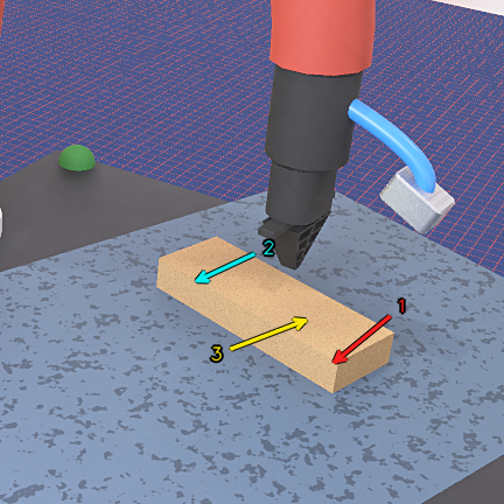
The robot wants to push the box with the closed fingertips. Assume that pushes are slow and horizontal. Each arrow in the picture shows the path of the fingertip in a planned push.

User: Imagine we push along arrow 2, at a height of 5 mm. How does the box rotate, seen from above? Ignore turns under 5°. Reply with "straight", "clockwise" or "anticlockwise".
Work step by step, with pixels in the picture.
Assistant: The push goes from (253, 254) to (197, 280).
In the picture, it goes mostly left.
The center of mass is at (269, 308). Projected to the push's height, it's at (268, 318).
The push's line passes above the center of mass.
Pushing left, above the center of mass, turns it counterclockwise.
Answer: anticlockwise
